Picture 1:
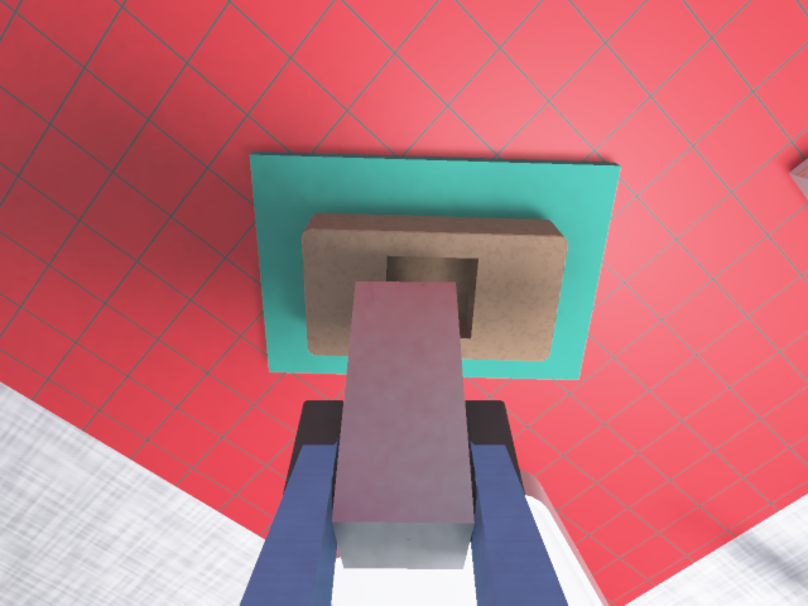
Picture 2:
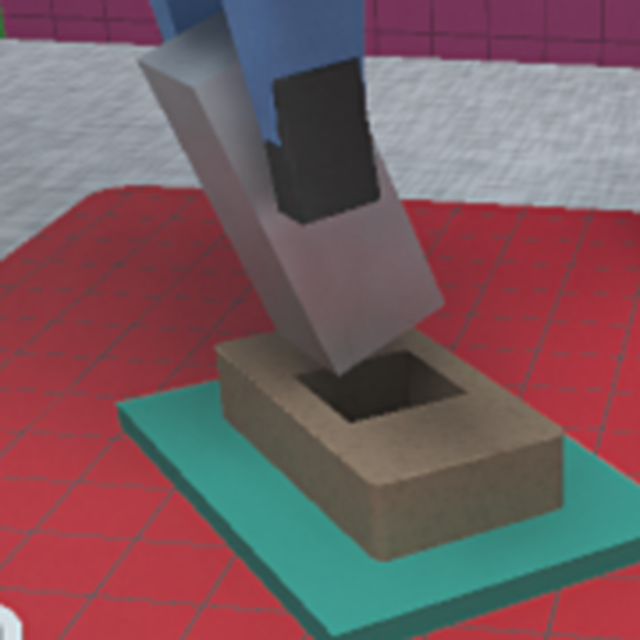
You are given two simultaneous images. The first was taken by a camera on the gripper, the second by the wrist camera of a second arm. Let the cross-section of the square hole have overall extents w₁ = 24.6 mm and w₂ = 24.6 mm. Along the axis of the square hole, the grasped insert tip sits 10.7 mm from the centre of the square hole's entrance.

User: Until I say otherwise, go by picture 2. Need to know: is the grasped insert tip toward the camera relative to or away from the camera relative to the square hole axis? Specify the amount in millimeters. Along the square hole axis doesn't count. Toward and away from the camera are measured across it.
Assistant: away, 6.3 mm
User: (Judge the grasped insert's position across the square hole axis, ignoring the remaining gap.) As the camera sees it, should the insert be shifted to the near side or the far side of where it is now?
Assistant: the near side
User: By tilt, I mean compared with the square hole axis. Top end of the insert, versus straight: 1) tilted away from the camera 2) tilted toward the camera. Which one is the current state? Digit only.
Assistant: 2
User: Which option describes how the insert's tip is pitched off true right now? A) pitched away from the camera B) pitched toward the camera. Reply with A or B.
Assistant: A
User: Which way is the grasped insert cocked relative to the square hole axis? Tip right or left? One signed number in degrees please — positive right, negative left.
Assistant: 19
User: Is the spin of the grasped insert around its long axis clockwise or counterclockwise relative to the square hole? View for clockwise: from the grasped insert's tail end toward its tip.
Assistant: counterclockwise
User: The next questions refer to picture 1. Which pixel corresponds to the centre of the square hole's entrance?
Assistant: [430, 298]
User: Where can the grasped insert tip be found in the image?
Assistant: [405, 315]
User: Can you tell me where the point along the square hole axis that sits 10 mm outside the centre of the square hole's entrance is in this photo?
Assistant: [432, 314]
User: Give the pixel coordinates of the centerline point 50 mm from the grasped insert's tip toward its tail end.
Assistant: [403, 504]
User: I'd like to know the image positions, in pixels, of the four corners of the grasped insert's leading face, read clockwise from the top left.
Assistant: [355, 281], [455, 282], [449, 344], [361, 344]
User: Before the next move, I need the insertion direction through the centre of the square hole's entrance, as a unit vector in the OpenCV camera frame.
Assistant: [0.00, -0.43, 0.90]
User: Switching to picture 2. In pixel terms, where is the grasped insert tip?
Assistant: [360, 319]
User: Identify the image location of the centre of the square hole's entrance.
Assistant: [379, 384]
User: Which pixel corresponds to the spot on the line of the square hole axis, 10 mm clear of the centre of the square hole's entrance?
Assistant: [377, 335]
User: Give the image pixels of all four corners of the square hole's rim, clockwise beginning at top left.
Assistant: [291, 375], [407, 349], [469, 393], [349, 423]
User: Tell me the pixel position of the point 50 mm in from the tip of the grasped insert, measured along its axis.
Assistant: [247, 82]
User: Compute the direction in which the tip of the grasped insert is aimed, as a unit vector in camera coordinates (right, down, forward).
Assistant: [0.30, 0.73, 0.62]
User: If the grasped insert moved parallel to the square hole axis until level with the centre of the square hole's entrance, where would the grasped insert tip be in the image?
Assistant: [363, 371]
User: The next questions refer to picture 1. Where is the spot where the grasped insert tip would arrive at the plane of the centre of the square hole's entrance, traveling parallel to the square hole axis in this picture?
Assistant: [405, 297]
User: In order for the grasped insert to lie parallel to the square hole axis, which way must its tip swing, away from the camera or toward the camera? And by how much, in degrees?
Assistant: away, 22°
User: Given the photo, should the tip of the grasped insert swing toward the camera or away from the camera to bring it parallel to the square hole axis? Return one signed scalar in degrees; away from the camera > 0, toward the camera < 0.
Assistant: 22
